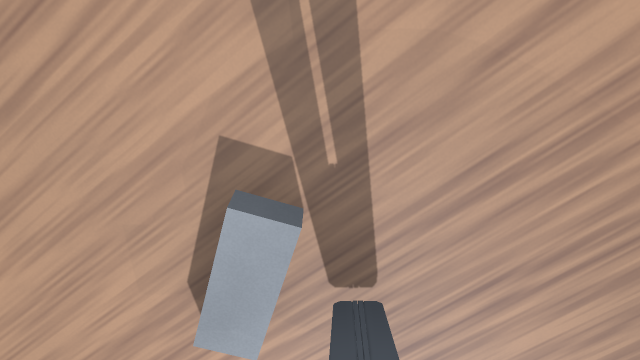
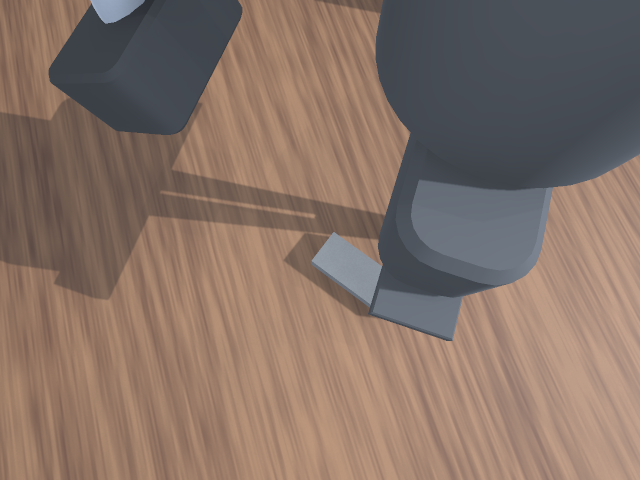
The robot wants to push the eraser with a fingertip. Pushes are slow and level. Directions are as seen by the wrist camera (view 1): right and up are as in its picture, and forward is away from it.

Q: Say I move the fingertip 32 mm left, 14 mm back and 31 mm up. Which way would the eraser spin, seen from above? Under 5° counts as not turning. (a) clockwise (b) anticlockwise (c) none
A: b
